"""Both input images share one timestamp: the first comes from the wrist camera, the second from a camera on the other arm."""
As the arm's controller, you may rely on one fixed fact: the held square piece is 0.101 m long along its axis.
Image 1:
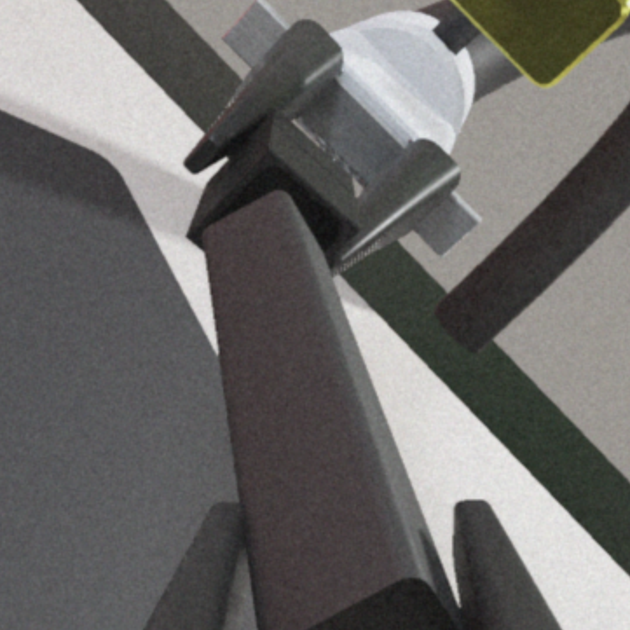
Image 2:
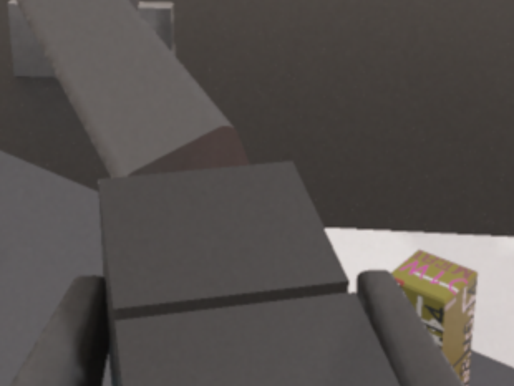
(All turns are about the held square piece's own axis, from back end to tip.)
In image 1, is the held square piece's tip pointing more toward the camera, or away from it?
away
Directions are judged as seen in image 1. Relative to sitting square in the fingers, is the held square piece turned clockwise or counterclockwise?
counterclockwise
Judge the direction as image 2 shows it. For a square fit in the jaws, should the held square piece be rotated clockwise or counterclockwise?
counterclockwise
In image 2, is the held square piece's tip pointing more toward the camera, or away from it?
toward
